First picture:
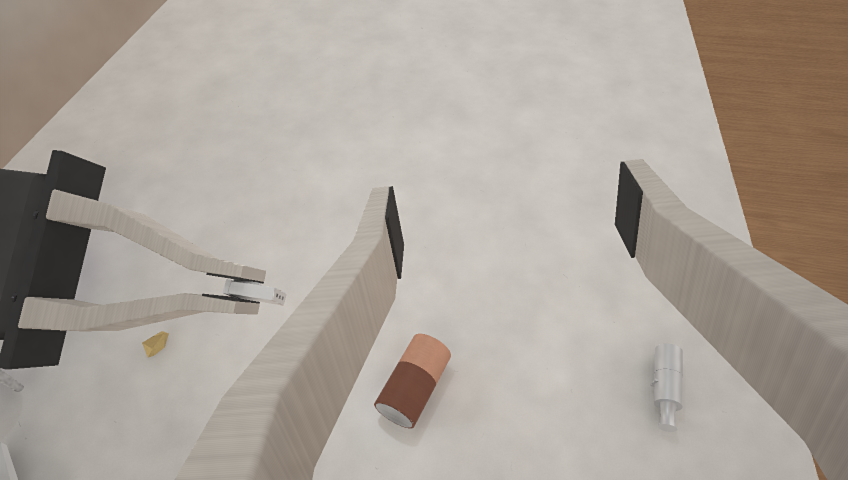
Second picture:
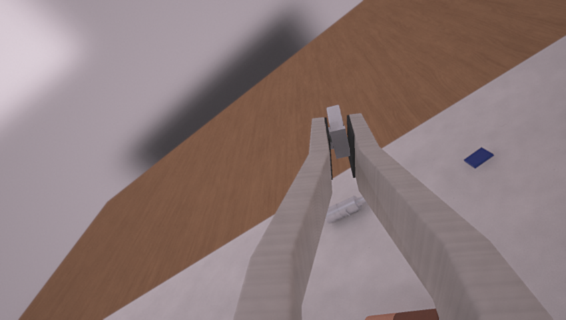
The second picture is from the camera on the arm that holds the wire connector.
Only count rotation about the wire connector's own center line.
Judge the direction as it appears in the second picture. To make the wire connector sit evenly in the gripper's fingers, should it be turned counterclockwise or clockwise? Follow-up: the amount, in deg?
8.6° clockwise
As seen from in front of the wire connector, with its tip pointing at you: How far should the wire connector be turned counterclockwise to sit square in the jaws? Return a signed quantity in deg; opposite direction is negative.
8.6
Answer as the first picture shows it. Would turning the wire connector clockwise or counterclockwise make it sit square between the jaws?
Counterclockwise
